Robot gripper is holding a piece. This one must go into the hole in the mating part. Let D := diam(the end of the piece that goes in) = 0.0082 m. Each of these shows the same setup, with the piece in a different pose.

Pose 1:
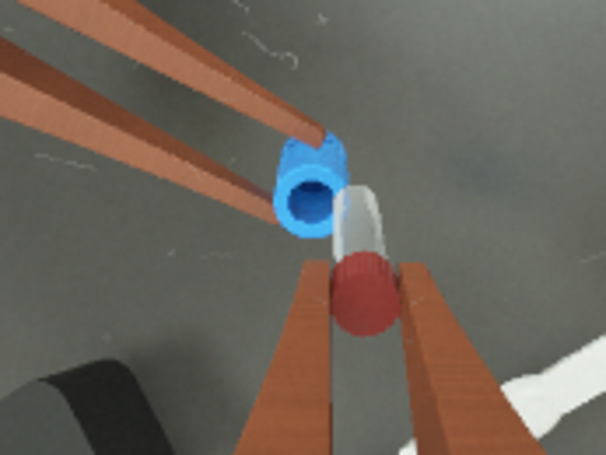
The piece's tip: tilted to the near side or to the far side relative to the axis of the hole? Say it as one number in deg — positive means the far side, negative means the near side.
0
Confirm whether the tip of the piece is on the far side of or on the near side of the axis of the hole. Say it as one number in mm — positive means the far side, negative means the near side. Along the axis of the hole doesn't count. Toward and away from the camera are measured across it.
-0.4
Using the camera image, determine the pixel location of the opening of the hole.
[311, 203]
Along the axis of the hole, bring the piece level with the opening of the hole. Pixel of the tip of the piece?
[355, 199]
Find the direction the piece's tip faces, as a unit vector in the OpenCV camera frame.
[-0.01, -0.34, 0.94]
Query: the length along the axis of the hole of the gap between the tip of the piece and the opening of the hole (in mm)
2.6

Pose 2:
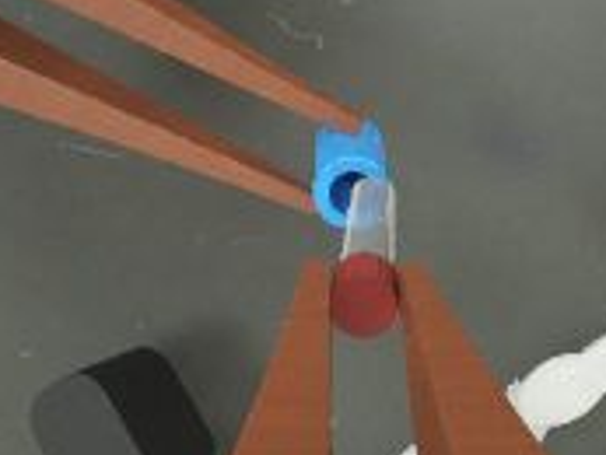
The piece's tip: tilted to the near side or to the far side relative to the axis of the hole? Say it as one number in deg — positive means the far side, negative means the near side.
0
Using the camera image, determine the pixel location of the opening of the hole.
[352, 194]
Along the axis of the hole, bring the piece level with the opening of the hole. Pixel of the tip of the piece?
[373, 193]
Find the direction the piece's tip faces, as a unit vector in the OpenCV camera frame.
[0.06, -0.39, 0.92]
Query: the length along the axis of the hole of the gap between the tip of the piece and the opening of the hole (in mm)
0.4

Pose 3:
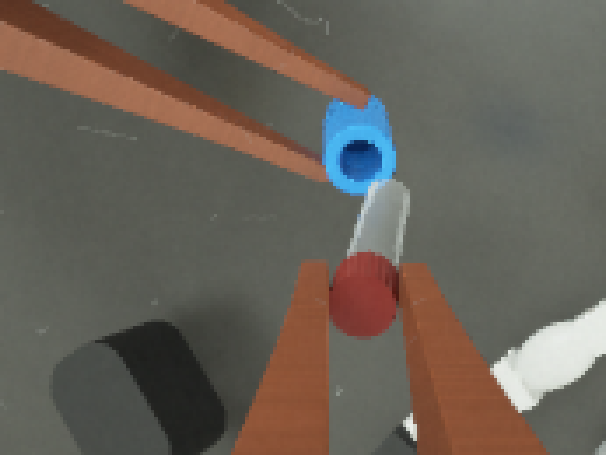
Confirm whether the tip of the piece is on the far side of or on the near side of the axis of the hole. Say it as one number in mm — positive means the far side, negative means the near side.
2.8
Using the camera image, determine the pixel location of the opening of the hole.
[360, 161]
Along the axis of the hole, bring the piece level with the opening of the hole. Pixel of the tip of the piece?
[383, 171]
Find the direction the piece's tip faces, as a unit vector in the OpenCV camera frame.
[0.13, -0.38, 0.92]
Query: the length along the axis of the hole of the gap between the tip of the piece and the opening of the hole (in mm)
16.1

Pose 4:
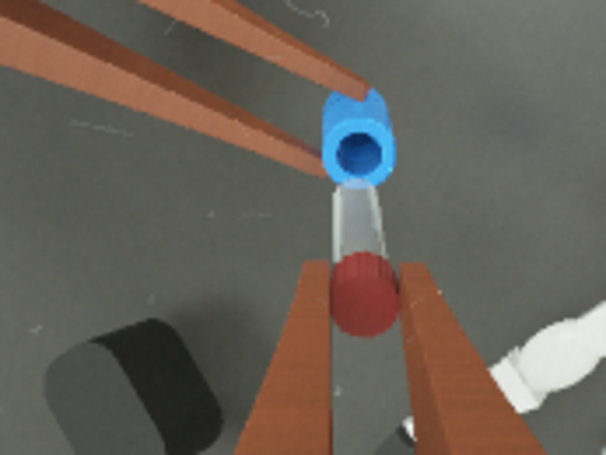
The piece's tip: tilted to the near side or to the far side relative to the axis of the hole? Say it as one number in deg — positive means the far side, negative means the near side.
0
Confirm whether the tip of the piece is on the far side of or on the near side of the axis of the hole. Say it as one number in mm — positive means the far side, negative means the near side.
4.8
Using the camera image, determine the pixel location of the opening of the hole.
[359, 155]
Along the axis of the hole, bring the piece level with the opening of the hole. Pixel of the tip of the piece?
[354, 178]
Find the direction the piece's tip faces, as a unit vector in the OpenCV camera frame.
[-0.01, -0.38, 0.93]
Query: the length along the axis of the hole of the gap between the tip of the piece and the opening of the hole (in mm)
10.9

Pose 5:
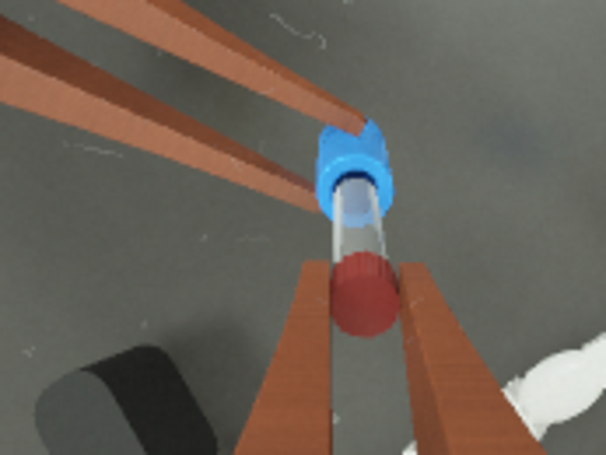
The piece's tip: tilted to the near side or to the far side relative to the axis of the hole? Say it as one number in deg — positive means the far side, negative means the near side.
0
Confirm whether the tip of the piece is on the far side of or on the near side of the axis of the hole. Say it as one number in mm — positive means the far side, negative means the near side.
0.0
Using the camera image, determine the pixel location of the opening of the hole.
[355, 192]
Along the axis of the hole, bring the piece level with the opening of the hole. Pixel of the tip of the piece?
[355, 192]
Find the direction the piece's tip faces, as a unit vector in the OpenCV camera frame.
[-0.01, -0.38, 0.93]
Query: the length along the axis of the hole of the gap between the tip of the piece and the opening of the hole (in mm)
2.5

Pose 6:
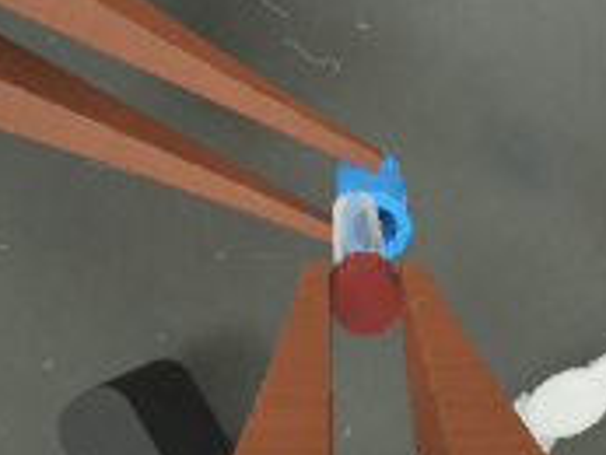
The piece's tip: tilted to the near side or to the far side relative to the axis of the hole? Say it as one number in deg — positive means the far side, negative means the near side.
4
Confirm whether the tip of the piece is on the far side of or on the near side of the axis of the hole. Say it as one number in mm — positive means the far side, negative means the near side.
-7.6
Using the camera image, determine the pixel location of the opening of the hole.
[375, 228]
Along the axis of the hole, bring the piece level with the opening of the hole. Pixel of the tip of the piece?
[353, 195]
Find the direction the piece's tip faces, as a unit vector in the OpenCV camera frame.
[-0.02, -0.31, 0.95]
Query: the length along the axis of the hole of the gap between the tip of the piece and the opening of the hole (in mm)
8.2
